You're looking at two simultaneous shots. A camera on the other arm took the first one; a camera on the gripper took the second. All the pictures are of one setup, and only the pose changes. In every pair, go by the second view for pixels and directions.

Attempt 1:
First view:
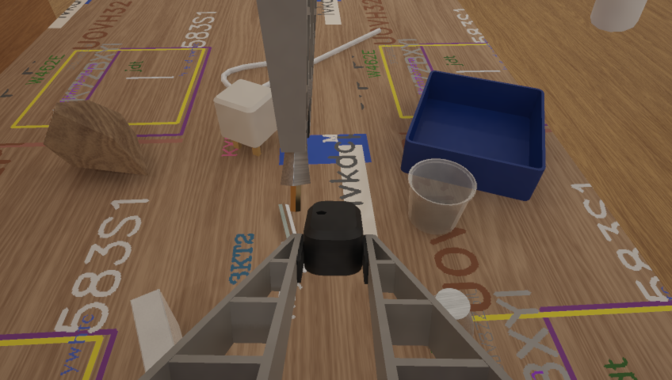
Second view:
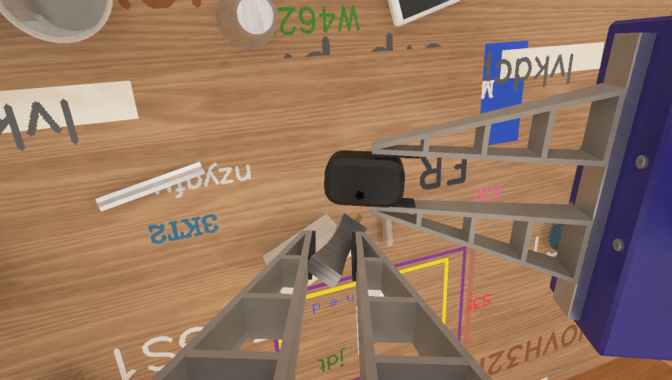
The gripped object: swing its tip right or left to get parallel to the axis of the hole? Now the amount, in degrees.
Left, 11°

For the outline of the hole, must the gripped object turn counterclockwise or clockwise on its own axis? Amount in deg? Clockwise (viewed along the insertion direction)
Counterclockwise, 28°

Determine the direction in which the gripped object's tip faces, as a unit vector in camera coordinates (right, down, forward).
[0.29, -0.30, 0.91]

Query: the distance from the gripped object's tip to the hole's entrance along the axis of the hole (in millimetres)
1 mm

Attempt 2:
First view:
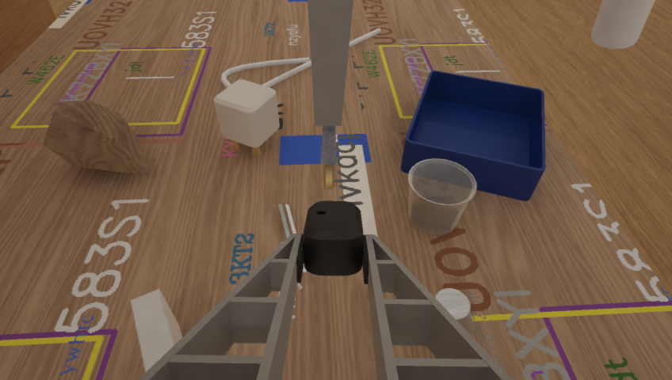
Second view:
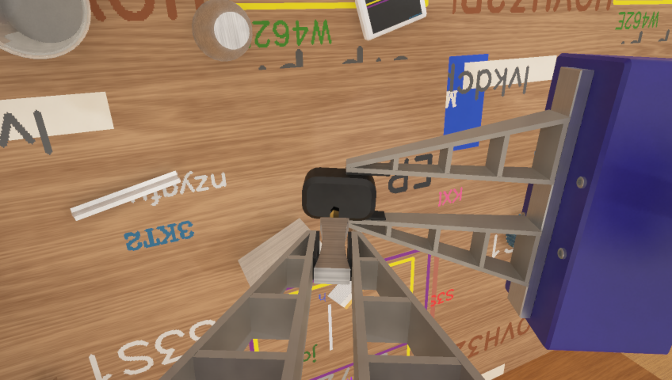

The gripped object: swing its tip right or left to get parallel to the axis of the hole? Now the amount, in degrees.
0°

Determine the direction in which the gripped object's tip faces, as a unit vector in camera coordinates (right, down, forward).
[0.02, -0.35, 0.93]

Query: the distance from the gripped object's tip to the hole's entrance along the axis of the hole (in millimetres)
10 mm

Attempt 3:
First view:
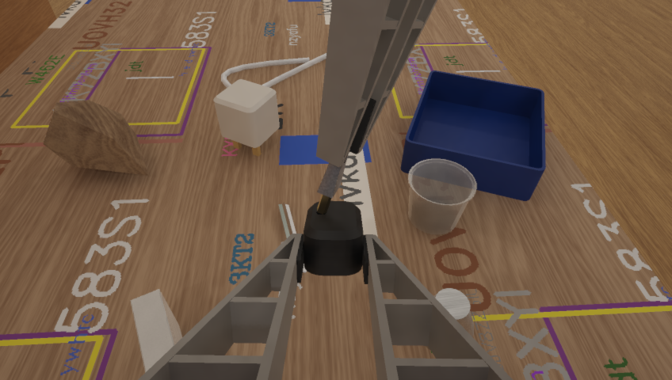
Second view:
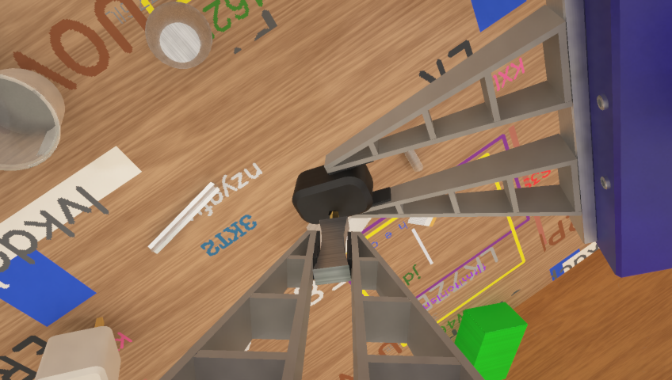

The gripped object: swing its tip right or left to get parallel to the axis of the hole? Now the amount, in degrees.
Right, 1°

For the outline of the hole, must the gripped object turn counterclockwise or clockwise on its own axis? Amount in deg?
Counterclockwise, 13°

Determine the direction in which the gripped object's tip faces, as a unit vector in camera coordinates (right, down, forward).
[0.02, -0.34, 0.94]

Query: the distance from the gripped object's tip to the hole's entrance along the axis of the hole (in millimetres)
1 mm

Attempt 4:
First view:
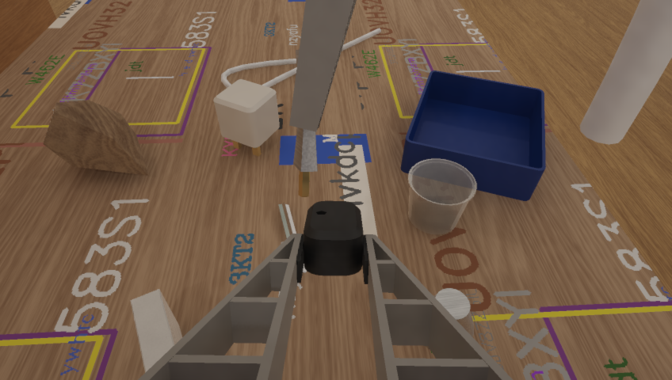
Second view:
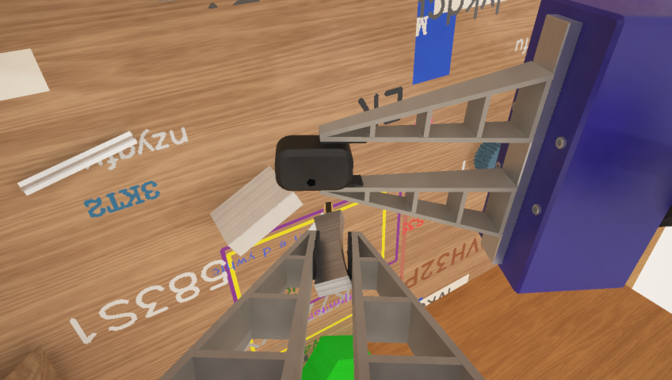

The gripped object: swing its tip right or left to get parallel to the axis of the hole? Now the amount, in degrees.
Left, 2°

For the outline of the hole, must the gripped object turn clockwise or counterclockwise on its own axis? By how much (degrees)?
Clockwise, 19°

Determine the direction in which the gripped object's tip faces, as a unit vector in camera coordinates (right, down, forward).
[-0.05, -0.51, 0.86]

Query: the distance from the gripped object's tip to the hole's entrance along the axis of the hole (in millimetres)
9 mm

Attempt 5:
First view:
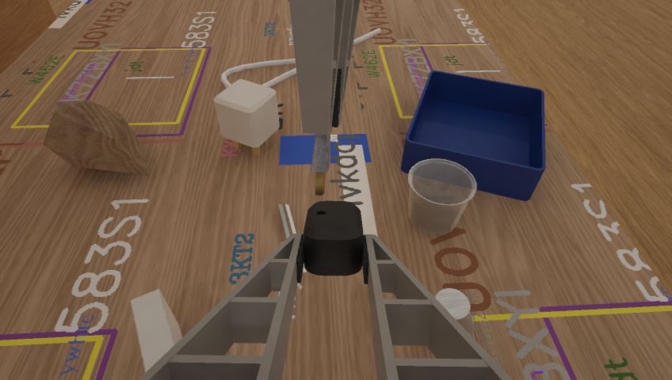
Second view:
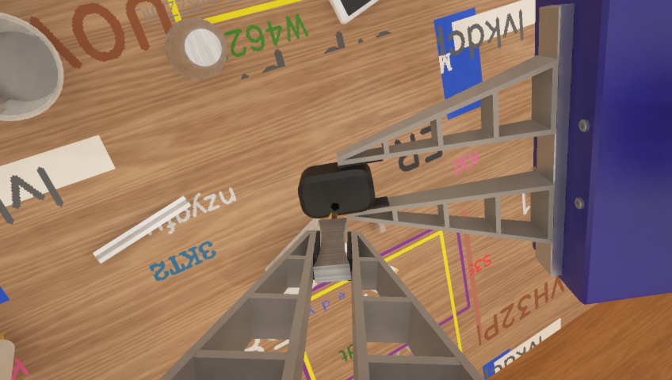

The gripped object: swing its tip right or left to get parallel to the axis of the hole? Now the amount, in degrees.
0°

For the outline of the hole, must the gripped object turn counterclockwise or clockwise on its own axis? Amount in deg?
Counterclockwise, 4°

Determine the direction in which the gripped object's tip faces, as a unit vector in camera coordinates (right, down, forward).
[0.00, -0.32, 0.95]

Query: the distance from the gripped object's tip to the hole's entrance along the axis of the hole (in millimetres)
7 mm

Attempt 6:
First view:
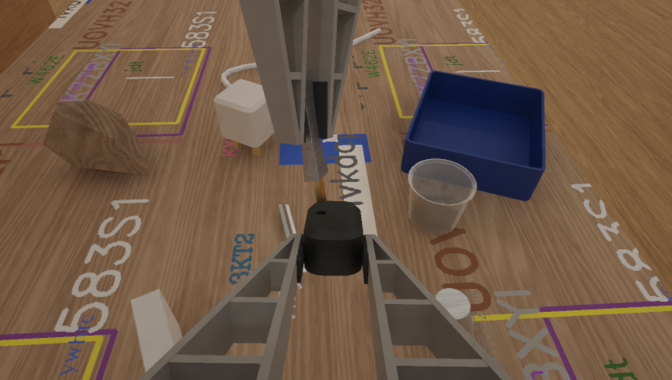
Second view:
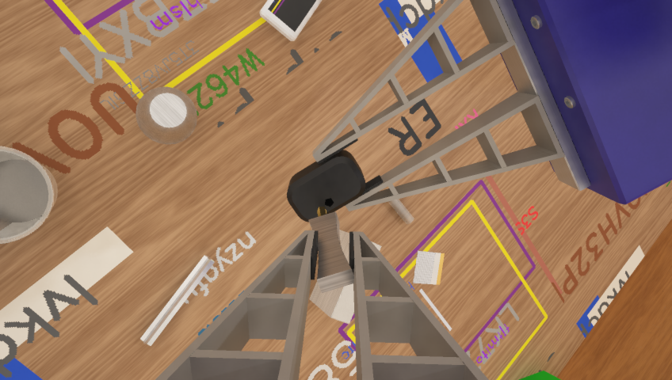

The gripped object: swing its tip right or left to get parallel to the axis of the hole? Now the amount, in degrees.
Right, 6°

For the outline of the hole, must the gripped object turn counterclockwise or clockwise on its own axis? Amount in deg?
Counterclockwise, 16°

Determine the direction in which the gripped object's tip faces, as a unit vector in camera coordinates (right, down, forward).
[-0.13, -0.43, 0.89]

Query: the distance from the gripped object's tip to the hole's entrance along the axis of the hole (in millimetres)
3 mm
